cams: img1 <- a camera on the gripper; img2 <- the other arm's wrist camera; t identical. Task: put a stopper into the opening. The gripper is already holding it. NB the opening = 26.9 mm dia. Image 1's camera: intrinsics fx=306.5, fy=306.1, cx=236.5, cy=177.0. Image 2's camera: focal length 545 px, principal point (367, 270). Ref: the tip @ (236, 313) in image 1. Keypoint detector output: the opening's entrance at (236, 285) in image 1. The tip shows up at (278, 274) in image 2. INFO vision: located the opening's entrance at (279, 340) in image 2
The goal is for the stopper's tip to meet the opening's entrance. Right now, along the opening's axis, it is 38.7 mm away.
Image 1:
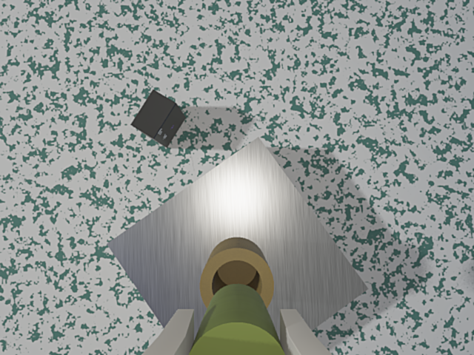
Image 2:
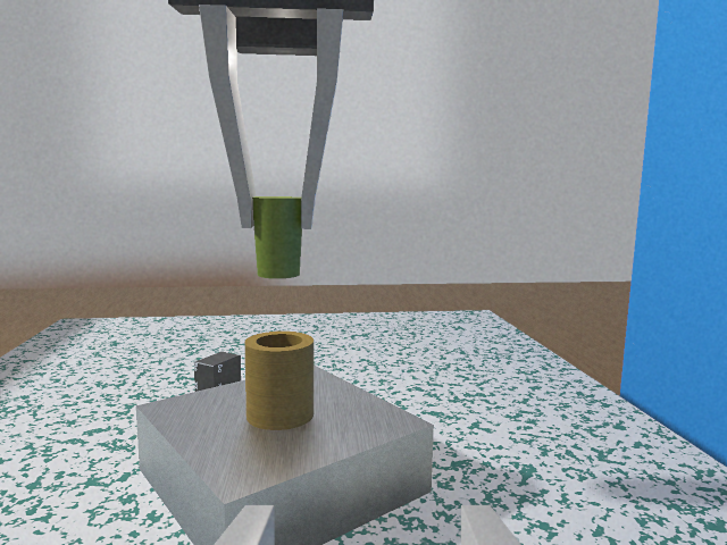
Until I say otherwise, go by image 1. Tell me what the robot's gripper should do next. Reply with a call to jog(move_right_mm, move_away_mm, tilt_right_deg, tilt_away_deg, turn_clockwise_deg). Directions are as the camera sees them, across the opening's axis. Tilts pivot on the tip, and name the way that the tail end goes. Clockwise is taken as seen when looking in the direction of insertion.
jog(0.0, 0.0, 0, 0, 0)
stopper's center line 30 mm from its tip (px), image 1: (236, 350)
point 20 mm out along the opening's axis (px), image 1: (236, 298)
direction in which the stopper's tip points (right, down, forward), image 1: [0.00, 0.06, 1.00]
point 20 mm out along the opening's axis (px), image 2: (279, 307)
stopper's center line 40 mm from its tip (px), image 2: (277, 204)
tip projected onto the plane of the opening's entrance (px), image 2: (279, 340)
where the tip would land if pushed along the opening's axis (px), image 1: (236, 285)

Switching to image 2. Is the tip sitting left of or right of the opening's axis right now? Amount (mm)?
0.0 mm
